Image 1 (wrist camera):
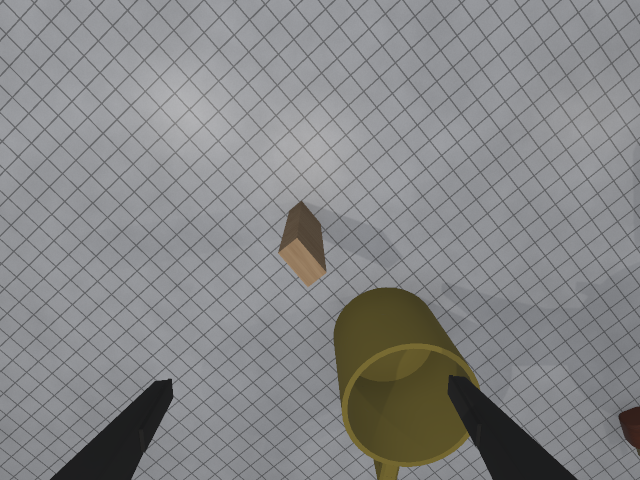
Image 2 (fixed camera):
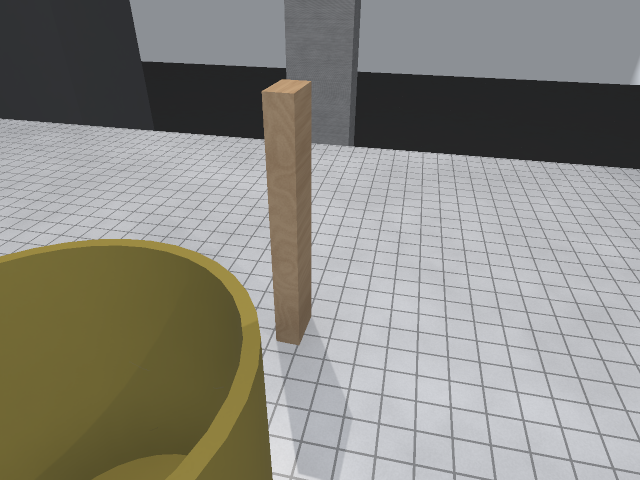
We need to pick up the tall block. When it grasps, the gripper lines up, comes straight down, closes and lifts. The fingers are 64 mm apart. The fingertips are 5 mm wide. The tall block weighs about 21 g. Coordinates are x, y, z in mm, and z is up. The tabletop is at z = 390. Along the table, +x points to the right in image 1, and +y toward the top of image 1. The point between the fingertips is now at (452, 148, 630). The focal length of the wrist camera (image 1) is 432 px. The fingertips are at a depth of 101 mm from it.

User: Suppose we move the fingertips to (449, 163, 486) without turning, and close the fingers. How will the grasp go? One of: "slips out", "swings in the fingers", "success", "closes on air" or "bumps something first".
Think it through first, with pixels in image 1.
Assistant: Open fingertips: (246, 212) and (363, 212)
Their height above the table: 96 mm
Way in: clear.
Between the pads: nothing. They close 5 mm to the side of it.
Answer: closes on air

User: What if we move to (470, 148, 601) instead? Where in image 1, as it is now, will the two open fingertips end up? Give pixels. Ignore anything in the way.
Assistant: (263, 331) and (477, 329)
